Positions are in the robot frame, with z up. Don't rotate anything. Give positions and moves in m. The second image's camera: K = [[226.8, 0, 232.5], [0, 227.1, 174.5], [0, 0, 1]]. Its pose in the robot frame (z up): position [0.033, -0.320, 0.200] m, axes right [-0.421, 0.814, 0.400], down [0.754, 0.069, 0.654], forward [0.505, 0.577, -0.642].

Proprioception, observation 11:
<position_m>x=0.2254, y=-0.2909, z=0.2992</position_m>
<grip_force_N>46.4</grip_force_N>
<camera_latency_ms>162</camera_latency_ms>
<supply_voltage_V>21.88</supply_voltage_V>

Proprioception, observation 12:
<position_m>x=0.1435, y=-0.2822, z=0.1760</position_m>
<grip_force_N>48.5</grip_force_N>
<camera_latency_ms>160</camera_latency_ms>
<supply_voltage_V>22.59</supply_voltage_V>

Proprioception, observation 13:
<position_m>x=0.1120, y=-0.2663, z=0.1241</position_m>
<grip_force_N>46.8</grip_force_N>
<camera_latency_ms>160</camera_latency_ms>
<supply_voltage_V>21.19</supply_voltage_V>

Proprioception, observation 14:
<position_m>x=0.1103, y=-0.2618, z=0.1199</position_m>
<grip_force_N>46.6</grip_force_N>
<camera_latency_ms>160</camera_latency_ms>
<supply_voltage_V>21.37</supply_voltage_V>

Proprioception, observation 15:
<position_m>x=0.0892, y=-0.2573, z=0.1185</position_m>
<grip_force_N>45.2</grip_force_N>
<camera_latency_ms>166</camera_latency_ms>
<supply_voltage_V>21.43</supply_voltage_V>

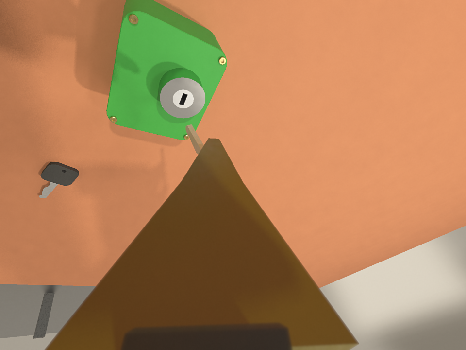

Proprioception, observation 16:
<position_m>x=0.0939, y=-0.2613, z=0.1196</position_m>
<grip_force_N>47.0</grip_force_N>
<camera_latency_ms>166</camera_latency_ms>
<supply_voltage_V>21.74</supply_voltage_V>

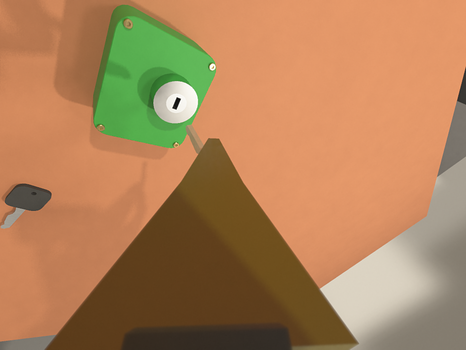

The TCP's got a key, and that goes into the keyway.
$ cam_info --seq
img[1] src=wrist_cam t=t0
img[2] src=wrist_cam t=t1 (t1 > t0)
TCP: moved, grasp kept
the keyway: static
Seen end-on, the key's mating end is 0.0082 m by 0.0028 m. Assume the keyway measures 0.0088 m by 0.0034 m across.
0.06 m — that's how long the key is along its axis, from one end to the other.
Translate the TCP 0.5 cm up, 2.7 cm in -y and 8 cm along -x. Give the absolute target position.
x=0.0139, y=-0.2883, z=0.1246

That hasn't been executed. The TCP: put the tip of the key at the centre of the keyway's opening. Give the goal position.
x=0.0935, y=-0.2606, z=0.0876

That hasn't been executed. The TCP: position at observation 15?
x=0.0892, y=-0.2573, z=0.1185
